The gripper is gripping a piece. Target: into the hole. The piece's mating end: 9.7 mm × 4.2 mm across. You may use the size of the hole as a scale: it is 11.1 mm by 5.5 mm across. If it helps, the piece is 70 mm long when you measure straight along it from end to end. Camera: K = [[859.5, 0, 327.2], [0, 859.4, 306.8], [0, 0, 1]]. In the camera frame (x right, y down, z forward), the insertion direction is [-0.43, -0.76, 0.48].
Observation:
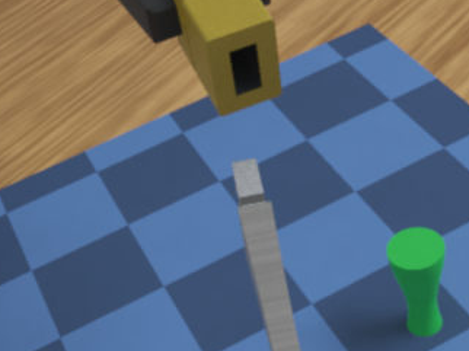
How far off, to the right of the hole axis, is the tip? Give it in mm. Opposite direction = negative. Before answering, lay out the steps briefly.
Tip at (246, 176), hole at (246, 70)
Gap along the axis ≈ 23.1 mm
Pushed straight in, it lands at (198, 91)
Its miss has a component of 51.8 px to the left
Scale that way ≈ 5.28 px/mm
Offset = 51.8 / 5.28 = 9.8 mm
Answer: -9.8
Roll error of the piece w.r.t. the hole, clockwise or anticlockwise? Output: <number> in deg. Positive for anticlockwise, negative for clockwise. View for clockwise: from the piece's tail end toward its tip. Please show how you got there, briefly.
Across its tip, its midline runs from (234, 178) to (257, 174)
Matched to the hole, that would run from (234, 178) to (257, 174)
So it's rolled about 0°
Answer: 0
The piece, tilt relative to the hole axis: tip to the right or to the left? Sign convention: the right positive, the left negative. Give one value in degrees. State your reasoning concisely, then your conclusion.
Tip at (246, 176)
30 mm back along its center line: (279, 325)
If it were straight, that would be at (318, 306)
The difference has a component of 43.9 px to the left
At about 6.25 px/mm, that's 43.9 / 6.25 = 7.0 mm
Its tail end leans asin(7.0 / 30) = 13° that way, so its tip points to the right
Answer: +13
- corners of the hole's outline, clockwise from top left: (228, 52), (256, 42), (262, 86), (236, 96)
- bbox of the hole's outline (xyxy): [228, 42, 262, 96]
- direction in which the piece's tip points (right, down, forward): [-0.22, -0.87, 0.45]
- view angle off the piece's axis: 54°
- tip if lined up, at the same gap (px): (296, 152)
